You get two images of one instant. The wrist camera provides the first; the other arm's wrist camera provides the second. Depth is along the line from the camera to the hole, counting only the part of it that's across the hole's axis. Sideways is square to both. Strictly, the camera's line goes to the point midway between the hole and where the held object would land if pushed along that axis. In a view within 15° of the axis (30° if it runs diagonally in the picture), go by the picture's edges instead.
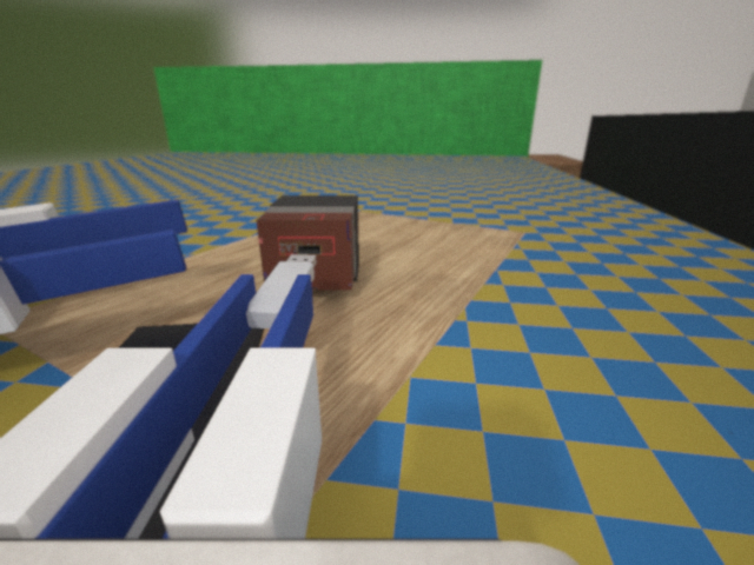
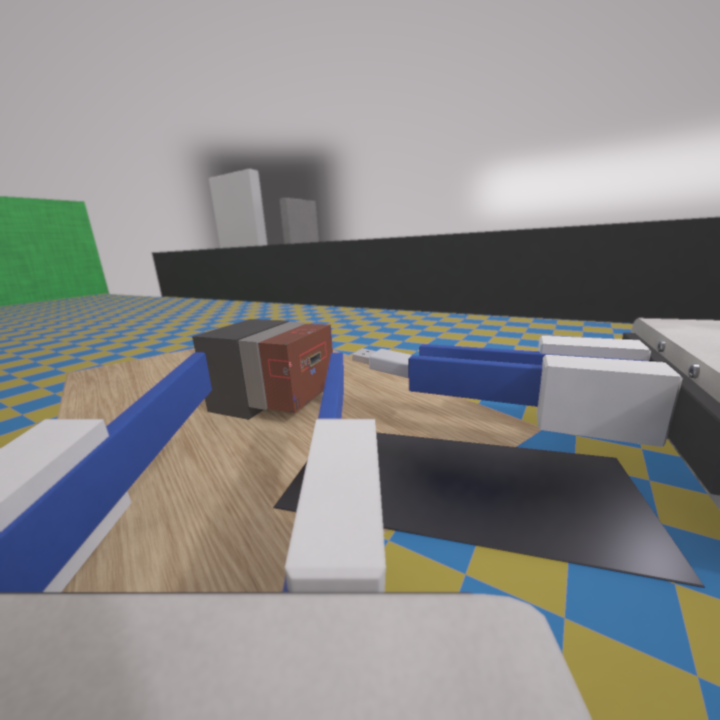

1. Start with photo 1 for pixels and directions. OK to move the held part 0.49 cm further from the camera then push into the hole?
Not yet. Tilt the held part's rear end 2 degrees to the right and 8 degrees nearer to the camera, pivoting on its leading end. Then make that move, and push it straight in.
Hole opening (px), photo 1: [309, 249]
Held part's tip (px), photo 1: [303, 258]
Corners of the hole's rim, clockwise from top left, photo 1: [297, 245], [320, 245], [320, 254], [298, 254]
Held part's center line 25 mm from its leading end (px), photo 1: [288, 283]
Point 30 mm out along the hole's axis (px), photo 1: [299, 269]
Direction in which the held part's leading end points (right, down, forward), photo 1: [0.10, -0.48, 0.87]
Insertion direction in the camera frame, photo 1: [0.00, -0.39, 0.92]
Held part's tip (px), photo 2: [357, 354]
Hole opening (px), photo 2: [315, 358]
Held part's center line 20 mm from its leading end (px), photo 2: [387, 361]
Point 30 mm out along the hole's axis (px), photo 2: [359, 362]
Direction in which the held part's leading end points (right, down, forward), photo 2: [-0.87, -0.20, 0.45]
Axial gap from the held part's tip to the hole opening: 2.77 cm
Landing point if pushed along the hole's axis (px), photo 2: [316, 351]
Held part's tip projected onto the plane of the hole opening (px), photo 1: [312, 242]
